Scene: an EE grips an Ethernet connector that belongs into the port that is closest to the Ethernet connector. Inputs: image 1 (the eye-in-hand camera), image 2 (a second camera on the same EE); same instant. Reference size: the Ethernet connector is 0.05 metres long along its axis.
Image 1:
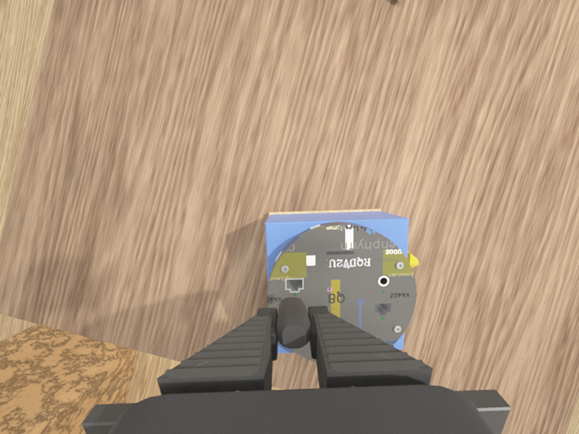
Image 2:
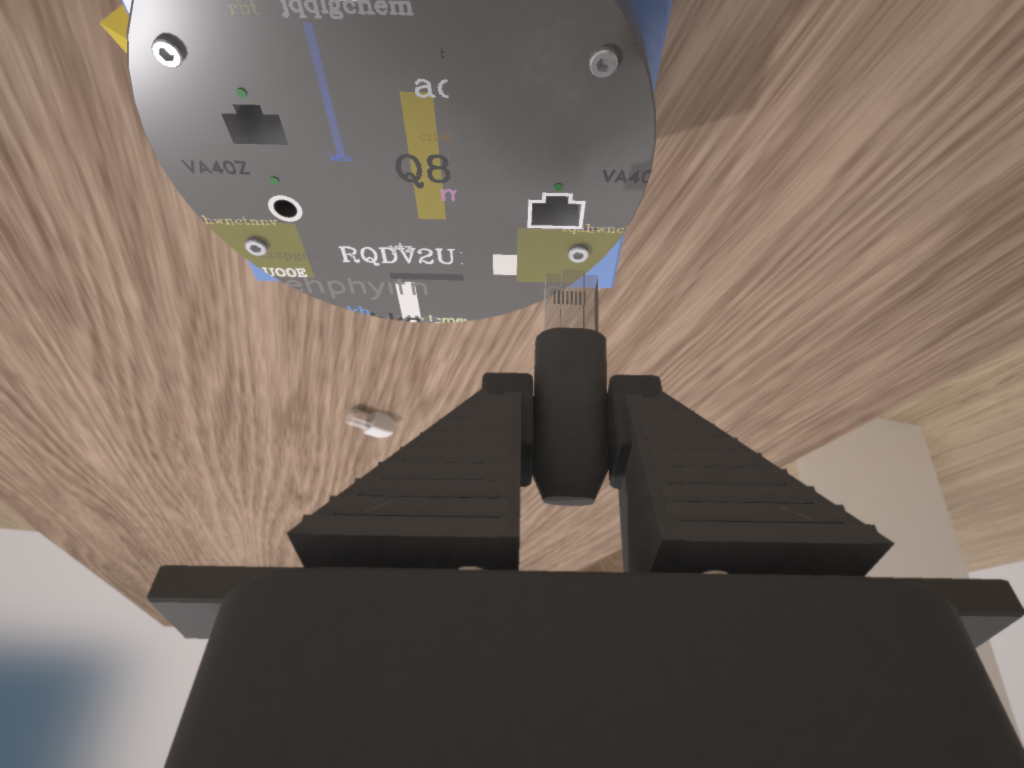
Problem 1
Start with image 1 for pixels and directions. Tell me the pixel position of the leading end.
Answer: (291, 302)

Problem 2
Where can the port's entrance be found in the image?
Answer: (294, 284)

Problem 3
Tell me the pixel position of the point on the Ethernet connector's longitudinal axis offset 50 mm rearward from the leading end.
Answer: (294, 336)

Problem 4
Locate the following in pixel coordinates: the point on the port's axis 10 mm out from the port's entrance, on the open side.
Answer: (294, 290)

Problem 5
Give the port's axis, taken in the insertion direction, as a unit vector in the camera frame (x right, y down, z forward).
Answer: [-0.01, -0.13, 0.99]

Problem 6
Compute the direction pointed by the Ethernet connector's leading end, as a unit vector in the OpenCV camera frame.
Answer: [-0.02, 0.09, 1.00]

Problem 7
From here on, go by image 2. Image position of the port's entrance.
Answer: (555, 214)

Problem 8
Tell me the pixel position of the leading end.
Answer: (570, 281)

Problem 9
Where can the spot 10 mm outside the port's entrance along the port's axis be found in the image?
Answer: (556, 242)

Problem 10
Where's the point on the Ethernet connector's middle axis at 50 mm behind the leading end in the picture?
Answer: (568, 501)

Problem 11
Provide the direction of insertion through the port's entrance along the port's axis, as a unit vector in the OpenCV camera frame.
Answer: [0.01, -0.83, 0.55]

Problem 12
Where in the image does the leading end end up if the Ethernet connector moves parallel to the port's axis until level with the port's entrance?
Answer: (567, 210)

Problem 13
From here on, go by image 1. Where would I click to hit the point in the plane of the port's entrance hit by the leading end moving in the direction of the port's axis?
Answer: (290, 285)

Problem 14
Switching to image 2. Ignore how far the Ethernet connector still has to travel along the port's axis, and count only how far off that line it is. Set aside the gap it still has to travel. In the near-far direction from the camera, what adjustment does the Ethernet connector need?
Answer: Move it farther from the camera.

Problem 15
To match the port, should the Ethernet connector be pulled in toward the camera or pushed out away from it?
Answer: Pushed out

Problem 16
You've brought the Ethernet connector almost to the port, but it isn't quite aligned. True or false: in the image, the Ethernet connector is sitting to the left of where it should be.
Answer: False

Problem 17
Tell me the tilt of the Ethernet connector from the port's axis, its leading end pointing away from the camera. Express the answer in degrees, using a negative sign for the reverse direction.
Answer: -12

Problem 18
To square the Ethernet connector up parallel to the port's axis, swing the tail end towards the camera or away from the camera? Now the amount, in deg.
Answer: towards, 12 deg

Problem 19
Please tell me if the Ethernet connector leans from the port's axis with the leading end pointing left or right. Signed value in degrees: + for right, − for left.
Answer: 3

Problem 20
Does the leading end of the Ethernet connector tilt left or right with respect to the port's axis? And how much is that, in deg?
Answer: right, 3 deg
